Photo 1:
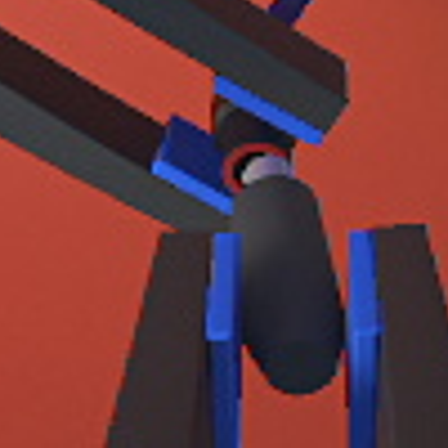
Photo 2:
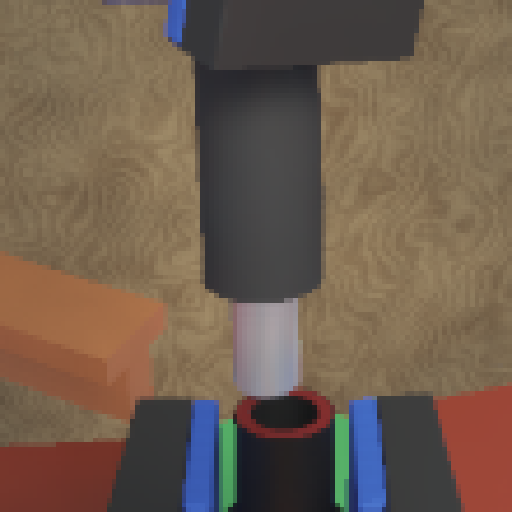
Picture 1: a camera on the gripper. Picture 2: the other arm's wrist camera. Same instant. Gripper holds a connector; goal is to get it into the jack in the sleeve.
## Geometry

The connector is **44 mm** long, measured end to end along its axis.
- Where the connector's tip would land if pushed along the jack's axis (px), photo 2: (267, 409)
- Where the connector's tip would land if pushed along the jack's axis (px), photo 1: (267, 164)
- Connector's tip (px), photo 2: (267, 388)
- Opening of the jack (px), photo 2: (284, 412)

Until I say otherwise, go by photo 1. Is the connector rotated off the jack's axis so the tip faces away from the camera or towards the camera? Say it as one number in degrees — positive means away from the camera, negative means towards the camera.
0
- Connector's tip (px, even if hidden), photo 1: (267, 172)
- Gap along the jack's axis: 0.2 cm
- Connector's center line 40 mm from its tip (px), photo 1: (297, 347)
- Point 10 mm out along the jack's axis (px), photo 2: (284, 315)
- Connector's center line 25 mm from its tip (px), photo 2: (258, 122)

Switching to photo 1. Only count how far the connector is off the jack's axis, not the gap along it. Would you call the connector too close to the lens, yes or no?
Yes

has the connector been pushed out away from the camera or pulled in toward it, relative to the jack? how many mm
pulled in toward the camera, 1 mm
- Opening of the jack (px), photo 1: (256, 171)
